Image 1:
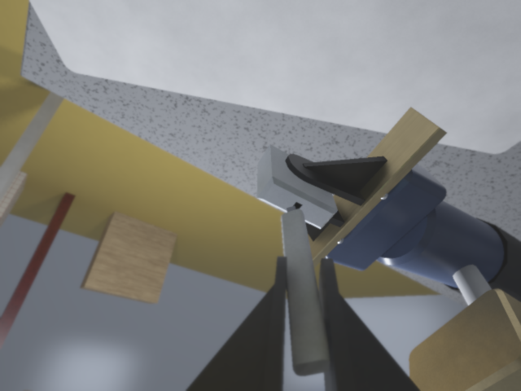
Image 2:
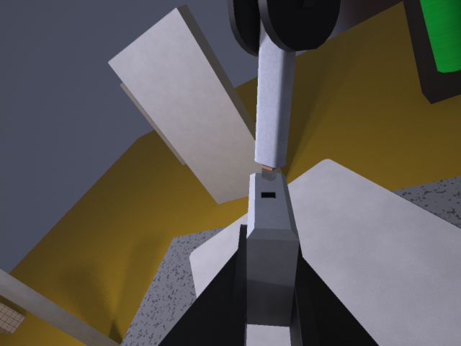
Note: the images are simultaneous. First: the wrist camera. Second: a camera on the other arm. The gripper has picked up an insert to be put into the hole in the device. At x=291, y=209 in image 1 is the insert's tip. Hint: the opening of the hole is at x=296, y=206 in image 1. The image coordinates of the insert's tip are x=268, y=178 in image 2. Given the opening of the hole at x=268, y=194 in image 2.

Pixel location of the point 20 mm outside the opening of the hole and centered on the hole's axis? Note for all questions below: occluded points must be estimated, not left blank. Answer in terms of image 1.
x=302, y=237

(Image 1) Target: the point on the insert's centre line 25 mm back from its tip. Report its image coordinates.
x=297, y=249

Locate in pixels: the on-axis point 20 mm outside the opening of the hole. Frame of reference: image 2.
x=271, y=129

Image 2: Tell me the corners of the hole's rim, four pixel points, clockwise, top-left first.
x=261, y=192, x=275, y=192, x=275, y=197, x=261, y=197

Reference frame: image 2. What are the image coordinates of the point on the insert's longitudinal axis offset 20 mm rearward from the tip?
x=273, y=111

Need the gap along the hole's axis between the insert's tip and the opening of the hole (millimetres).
4

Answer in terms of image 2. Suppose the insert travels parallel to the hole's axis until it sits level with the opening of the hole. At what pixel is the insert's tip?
x=268, y=189

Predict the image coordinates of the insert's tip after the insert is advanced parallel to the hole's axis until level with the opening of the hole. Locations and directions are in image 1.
x=290, y=203

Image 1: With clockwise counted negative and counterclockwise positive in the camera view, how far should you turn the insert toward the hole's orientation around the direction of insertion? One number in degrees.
+38°

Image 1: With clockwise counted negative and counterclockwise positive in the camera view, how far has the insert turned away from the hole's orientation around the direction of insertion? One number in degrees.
-38°

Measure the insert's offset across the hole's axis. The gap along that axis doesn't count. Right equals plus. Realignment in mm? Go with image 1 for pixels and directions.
2 mm

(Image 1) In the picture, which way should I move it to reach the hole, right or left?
right

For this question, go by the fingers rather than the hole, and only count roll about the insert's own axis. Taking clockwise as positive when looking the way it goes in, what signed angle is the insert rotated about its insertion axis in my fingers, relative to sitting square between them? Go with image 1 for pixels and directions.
-20°

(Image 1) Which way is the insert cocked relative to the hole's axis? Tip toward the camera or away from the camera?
away

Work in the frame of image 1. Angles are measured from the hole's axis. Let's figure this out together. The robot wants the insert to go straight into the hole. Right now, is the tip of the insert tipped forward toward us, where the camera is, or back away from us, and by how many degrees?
Back away from us, 2 degrees.

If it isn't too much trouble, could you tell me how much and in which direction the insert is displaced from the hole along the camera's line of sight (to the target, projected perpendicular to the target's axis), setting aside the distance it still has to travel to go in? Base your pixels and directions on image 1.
2 mm toward the camera

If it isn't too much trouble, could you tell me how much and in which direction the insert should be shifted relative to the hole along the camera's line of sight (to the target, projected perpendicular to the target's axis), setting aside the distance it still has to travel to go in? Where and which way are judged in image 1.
2 mm away from the camera

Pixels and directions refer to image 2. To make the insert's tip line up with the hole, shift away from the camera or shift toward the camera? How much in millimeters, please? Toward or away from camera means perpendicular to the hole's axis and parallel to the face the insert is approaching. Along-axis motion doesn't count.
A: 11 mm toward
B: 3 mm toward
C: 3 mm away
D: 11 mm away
B
